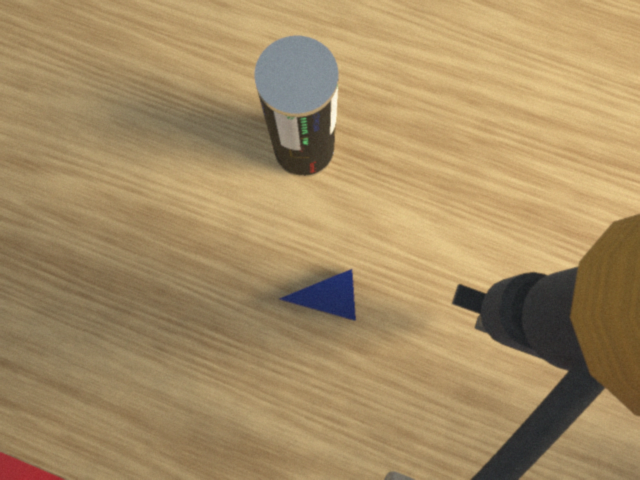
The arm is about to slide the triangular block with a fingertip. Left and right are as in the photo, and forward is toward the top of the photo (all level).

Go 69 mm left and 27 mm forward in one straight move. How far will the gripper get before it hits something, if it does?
All the way
